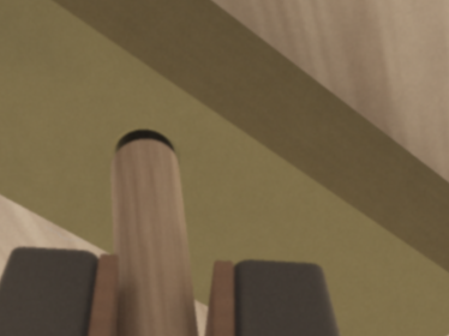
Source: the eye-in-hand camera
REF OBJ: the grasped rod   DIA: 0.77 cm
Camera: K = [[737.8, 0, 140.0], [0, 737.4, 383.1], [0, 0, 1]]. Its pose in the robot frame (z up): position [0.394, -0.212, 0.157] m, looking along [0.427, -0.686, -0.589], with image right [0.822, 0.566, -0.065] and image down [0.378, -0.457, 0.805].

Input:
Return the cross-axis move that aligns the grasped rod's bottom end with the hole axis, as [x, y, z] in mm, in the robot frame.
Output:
[3.6, -6.2, 0.0]

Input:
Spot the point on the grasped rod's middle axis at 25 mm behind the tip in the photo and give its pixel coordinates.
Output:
(157, 327)

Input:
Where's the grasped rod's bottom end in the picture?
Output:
(144, 163)

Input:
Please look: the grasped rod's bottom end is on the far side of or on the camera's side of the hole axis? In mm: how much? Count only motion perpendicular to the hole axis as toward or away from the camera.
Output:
camera's side, 7.1 mm

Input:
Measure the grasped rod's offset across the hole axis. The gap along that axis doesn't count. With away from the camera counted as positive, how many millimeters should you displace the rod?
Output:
7.1 mm

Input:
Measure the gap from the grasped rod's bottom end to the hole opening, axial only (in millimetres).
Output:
10.3 mm

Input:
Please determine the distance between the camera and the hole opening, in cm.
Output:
10.1 cm

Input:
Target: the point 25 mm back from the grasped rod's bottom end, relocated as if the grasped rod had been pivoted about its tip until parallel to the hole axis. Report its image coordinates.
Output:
(127, 327)

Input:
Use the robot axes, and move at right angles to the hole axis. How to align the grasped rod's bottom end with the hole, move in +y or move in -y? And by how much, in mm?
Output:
-y, 6.2 mm

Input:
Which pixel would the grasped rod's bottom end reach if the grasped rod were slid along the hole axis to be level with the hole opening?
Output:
(149, 110)

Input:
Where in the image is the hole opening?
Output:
(144, 158)

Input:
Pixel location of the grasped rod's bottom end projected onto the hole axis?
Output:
(139, 210)

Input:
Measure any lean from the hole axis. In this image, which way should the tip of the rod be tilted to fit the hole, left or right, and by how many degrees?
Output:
Right, 6 degrees

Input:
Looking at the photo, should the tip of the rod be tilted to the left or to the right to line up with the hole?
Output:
To the right.

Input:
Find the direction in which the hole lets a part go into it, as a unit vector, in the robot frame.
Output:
[0.00, 0.00, -1.00]

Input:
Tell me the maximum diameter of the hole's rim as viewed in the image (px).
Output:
61 px

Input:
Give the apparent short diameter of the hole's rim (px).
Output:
50 px

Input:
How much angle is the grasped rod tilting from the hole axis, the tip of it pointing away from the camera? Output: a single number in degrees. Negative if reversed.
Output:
0
